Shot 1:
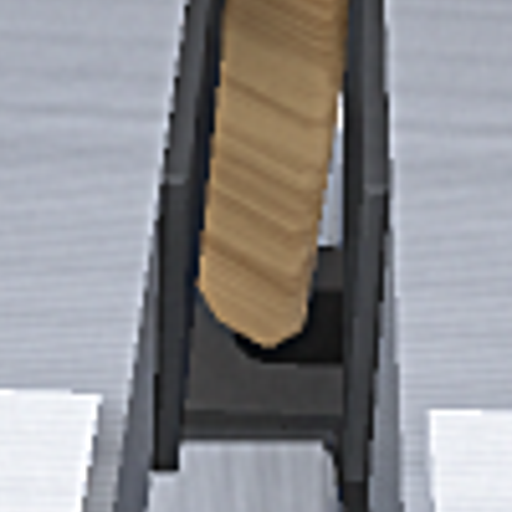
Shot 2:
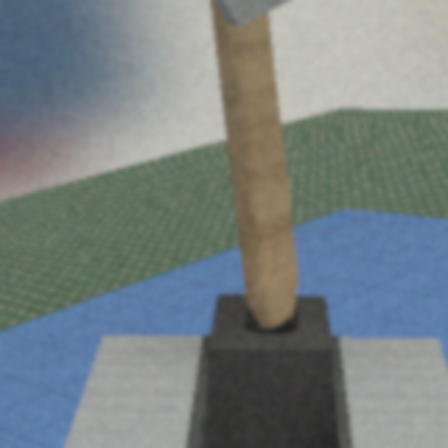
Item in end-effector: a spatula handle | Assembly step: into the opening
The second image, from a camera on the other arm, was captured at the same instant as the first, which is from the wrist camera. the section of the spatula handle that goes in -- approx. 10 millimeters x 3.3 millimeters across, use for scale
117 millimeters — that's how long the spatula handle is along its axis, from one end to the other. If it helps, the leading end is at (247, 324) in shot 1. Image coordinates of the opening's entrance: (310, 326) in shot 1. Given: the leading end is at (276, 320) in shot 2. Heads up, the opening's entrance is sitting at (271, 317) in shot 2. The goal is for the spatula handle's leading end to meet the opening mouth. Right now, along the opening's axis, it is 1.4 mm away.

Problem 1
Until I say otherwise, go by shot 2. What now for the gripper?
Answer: Swing the spatula handle's back end 7° to the right and 3° toward the viewer, pivoting on its leading end. Roll it 28° anticlockwise, as seen from its back end. Move the spatula handle 5.4 mm away from the viewer. Then slide it straight in.

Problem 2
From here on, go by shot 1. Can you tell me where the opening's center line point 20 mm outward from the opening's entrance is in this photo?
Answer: (320, 219)

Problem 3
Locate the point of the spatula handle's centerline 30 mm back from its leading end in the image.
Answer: (274, 110)

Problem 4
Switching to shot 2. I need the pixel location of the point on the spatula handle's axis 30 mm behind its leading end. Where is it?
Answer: (247, 72)

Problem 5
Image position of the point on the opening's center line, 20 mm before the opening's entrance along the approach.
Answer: (273, 161)

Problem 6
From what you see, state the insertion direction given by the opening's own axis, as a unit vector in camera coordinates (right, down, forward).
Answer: [-0.01, 0.97, 0.22]

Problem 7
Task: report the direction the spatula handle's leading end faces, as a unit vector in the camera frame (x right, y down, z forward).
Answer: [0.11, 0.98, 0.18]

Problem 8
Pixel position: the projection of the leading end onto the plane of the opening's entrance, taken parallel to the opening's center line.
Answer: (276, 331)

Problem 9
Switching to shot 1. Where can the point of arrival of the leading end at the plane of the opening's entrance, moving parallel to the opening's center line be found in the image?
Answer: (246, 331)

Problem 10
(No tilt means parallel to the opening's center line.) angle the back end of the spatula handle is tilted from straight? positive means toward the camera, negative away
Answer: -7°

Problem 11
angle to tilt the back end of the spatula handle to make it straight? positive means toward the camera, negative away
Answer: +7°
